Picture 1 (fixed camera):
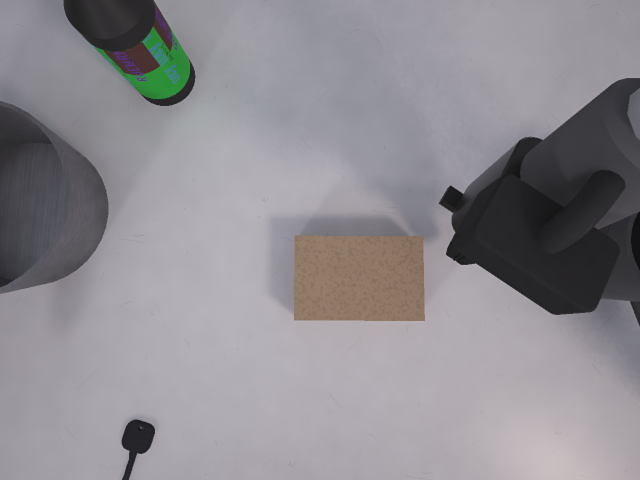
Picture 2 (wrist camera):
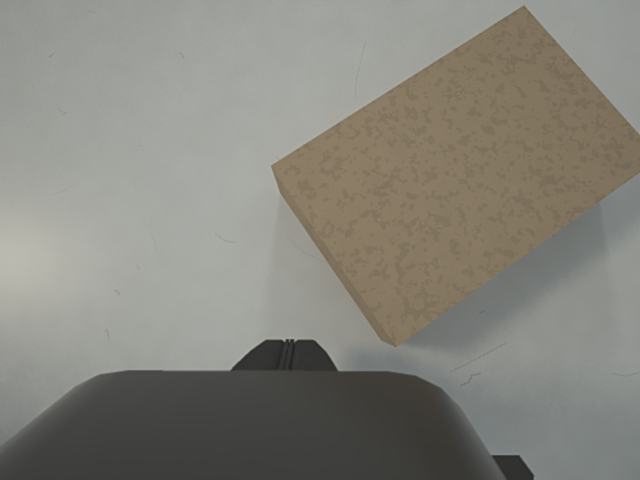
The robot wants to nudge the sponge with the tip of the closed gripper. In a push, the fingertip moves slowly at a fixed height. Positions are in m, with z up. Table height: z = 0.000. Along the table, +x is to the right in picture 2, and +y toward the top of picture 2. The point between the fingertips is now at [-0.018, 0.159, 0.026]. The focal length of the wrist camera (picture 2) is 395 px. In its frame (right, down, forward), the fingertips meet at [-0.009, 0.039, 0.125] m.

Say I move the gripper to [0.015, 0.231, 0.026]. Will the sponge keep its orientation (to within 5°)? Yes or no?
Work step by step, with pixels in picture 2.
The push goes from [290, 362] to [386, 147].
In picture 2, it goes mostly up.
The center of mass is at [450, 177]. Projected to the push's height, it's at [460, 166].
The push's line passes left of the center of mass.
Pushing up, left of the center of mass, turns it clockwise.
Answer: No

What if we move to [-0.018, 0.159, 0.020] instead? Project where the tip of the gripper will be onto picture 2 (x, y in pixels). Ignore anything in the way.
[291, 360]

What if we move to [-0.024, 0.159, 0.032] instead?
[269, 364]
